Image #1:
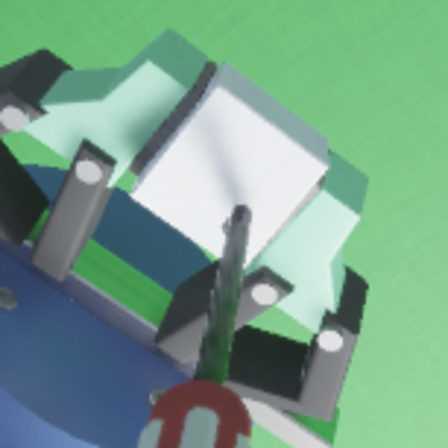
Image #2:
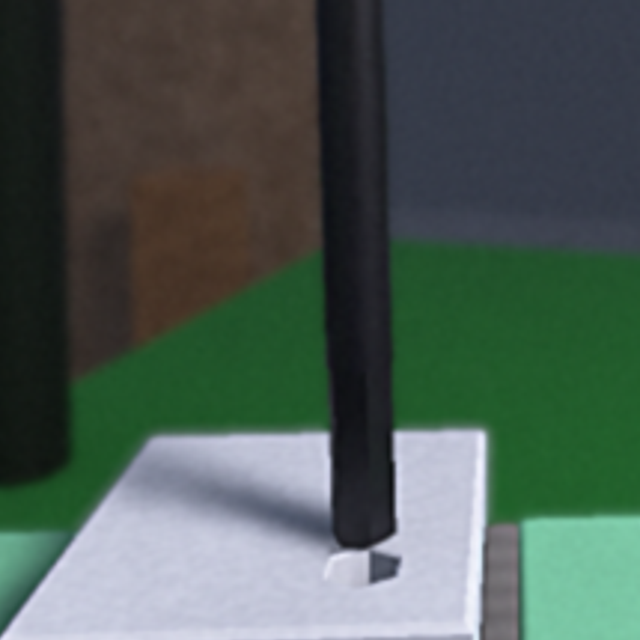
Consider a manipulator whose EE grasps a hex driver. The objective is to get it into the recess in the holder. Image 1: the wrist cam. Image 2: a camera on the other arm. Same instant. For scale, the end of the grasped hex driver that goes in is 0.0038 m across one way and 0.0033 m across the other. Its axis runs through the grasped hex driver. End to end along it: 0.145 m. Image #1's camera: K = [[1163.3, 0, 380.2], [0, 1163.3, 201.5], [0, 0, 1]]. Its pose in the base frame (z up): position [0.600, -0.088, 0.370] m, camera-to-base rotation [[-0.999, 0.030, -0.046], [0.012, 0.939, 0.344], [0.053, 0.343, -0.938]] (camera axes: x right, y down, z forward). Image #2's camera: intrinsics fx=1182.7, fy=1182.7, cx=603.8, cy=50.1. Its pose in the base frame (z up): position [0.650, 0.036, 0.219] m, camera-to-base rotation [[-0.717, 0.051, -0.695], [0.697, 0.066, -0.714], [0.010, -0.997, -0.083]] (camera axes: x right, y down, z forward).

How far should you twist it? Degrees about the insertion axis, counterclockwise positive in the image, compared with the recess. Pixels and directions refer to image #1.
-18

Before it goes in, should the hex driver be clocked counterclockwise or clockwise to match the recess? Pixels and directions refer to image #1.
clockwise

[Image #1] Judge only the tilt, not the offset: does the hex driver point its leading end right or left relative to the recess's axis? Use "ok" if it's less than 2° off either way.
ok

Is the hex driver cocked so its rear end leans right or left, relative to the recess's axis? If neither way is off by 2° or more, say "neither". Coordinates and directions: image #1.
neither

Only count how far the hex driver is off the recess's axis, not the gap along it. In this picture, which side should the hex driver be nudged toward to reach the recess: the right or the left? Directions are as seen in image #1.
It should be nudged toward the left.

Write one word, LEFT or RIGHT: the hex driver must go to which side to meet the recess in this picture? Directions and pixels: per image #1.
LEFT

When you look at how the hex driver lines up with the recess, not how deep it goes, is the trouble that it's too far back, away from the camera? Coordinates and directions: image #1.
No

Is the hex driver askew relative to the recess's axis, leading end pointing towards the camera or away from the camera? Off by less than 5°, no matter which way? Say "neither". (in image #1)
neither

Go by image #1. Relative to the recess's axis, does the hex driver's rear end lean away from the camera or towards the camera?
towards
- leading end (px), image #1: (241,213)
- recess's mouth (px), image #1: (232,227)
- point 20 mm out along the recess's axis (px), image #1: (224,275)
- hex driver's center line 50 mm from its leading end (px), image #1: (217,340)
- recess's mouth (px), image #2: (363,566)
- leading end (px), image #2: (364,535)
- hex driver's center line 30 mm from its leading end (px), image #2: (349,5)
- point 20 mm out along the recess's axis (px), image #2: (360,201)
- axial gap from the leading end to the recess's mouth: 0.2 mm
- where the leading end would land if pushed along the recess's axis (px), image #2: (364,539)
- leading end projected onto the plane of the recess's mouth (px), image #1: (242,213)

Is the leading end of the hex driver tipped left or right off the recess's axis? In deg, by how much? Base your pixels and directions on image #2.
right, 1°

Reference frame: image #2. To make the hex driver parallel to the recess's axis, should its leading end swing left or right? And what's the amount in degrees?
left, 1°
